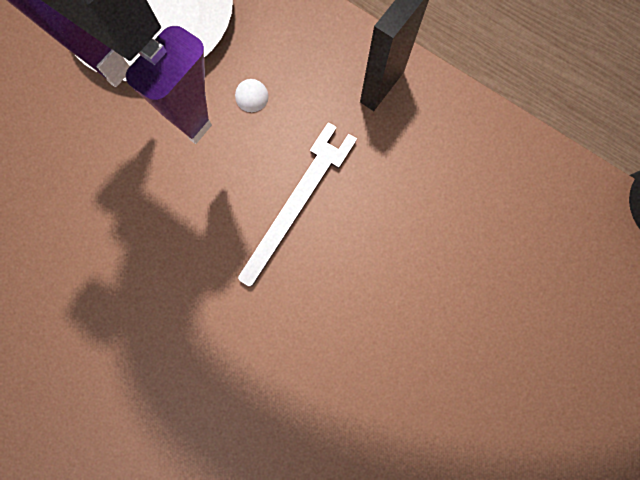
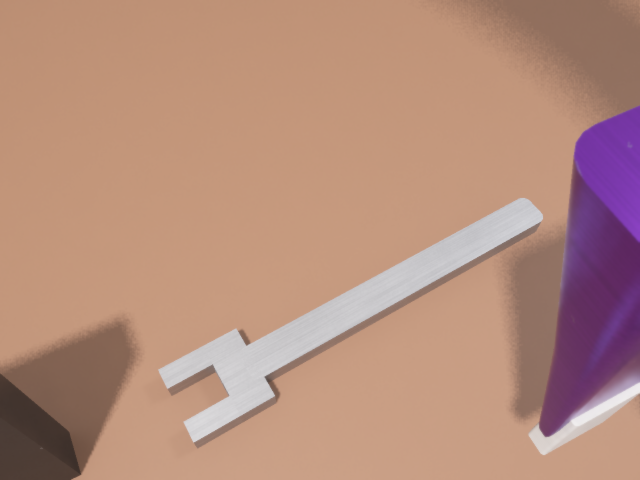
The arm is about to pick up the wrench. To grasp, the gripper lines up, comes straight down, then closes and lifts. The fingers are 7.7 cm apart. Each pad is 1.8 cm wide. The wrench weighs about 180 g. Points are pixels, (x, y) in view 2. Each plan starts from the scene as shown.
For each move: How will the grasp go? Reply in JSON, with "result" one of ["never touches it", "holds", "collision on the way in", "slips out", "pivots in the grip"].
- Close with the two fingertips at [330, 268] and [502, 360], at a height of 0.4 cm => {"result": "holds"}
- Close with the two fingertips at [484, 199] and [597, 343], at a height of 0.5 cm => {"result": "holds"}
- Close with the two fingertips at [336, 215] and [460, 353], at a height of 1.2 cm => {"result": "never touches it"}
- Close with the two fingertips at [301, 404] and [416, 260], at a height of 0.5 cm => {"result": "collision on the way in"}
